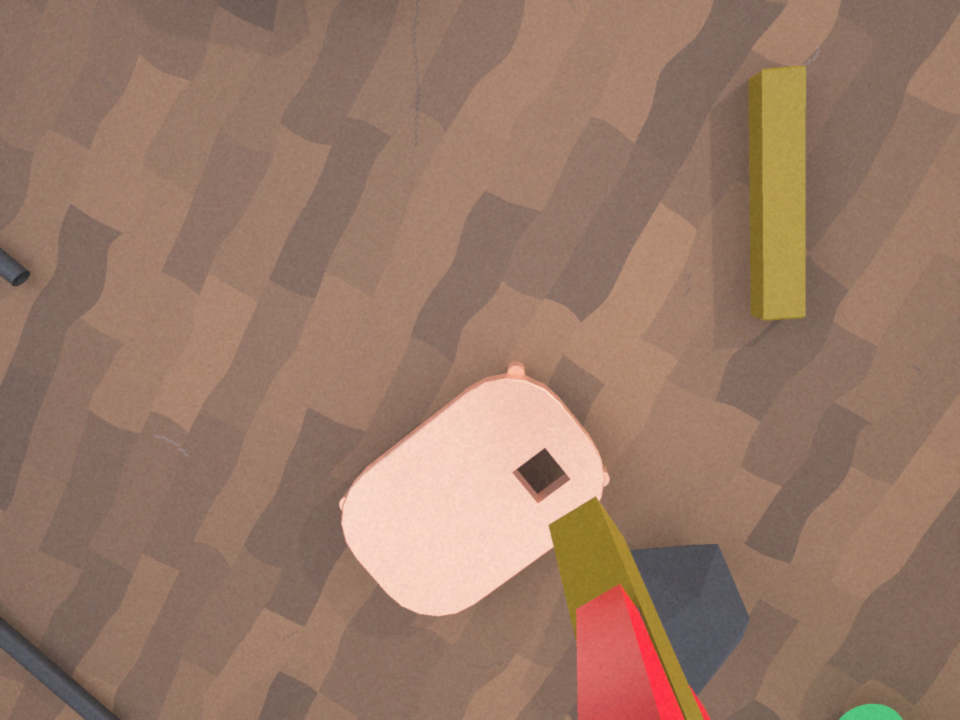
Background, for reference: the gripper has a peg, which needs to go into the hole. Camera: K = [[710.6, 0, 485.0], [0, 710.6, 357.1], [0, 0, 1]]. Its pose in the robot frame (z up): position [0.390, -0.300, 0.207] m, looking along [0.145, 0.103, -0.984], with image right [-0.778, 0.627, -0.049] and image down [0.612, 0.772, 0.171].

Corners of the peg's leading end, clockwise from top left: (551, 524), (594, 498), (620, 536), (577, 561)
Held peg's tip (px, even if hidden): (586, 530)
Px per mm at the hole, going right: 3.6
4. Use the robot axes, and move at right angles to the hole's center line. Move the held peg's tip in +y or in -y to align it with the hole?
+y
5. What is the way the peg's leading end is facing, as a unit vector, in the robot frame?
[0.01, -0.11, -0.99]
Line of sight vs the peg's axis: 30 deg
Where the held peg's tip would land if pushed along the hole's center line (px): (567, 446)
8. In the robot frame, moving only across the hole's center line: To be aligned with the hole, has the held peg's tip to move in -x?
No
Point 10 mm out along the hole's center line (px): (542, 488)
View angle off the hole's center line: 19 deg
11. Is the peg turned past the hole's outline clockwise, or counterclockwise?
clockwise
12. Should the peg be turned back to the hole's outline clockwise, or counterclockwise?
counterclockwise
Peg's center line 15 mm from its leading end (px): (599, 571)
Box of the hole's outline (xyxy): [511, 447, 570, 503]
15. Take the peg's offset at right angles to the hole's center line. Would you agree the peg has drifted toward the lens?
Yes
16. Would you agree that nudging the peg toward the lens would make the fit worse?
Yes
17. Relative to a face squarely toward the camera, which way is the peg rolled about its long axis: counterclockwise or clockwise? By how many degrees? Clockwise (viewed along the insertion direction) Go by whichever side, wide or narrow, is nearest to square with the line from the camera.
Counterclockwise, 14 deg
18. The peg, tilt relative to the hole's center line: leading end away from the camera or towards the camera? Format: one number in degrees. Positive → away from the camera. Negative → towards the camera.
-5
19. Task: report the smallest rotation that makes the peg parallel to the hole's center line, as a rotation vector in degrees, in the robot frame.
[6, 0, 0]
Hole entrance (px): (541, 475)
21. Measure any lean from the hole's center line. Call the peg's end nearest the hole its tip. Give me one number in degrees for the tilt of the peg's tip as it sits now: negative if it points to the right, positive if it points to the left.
+4°
